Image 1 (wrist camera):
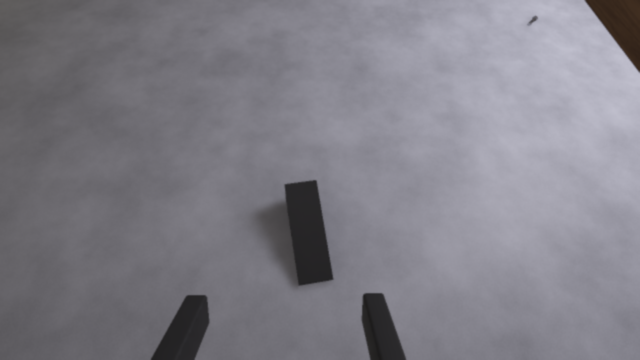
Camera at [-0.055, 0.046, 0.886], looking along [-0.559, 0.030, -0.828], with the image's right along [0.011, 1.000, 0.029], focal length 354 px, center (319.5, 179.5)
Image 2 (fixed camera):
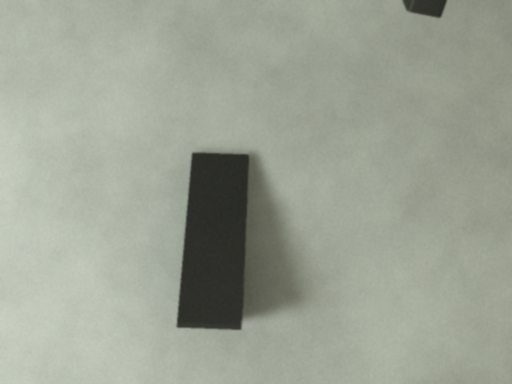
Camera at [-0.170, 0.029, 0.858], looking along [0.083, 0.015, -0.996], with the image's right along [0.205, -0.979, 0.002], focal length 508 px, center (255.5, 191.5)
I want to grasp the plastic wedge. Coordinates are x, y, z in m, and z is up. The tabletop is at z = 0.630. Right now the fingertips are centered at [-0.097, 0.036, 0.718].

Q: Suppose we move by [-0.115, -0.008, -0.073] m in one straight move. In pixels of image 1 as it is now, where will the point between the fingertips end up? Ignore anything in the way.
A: [287, 185]

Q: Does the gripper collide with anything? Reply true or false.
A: false

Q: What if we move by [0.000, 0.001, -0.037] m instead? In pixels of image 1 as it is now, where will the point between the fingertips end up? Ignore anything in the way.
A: [290, 326]

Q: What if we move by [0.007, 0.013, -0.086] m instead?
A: [312, 354]

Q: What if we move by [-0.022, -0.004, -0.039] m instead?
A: [284, 287]

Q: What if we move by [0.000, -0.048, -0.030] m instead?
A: [197, 323]

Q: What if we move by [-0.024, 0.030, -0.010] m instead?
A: [346, 265]

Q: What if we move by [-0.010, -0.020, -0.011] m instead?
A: [246, 293]

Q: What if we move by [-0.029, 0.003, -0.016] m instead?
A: [294, 261]

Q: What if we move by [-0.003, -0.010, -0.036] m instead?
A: [270, 319]
